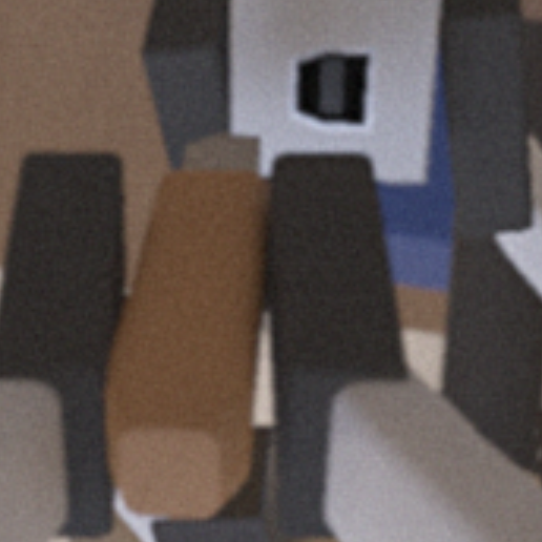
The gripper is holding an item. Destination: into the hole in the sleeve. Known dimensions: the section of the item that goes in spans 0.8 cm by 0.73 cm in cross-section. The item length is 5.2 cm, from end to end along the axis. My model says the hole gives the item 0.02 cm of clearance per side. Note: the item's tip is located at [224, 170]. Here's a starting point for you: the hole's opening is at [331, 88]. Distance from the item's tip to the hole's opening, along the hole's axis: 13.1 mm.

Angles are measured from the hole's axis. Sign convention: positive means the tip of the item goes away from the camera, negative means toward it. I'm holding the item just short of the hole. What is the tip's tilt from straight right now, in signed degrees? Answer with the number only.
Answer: 5

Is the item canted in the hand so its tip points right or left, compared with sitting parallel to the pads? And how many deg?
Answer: 5° right

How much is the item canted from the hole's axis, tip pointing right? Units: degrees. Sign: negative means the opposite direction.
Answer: -1

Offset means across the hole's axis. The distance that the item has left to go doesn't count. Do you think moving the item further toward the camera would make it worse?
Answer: No

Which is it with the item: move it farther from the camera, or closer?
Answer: Move it closer to the camera, 4.2 mm.

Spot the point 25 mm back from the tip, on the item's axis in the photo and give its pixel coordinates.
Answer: [202, 289]

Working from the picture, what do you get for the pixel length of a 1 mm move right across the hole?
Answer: 9.5

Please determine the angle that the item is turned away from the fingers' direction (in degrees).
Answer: 9

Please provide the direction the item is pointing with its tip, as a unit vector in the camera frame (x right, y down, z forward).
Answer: [0.09, -0.49, 0.87]

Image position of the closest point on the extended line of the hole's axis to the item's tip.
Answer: [326, 147]

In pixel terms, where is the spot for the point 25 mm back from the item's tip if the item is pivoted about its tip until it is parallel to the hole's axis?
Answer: [196, 309]

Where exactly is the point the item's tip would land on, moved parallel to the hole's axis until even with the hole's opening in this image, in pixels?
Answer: [236, 111]
